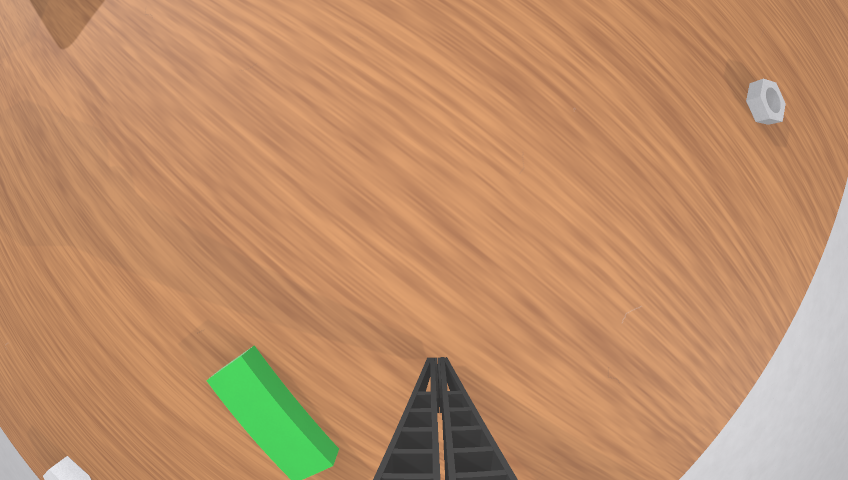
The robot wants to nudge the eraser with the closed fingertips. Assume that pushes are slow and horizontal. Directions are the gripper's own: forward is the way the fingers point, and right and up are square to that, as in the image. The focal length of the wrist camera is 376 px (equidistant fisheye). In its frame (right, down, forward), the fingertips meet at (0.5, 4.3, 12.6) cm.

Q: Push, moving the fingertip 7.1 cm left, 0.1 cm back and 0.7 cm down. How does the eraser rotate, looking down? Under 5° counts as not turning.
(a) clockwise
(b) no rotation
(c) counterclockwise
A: c
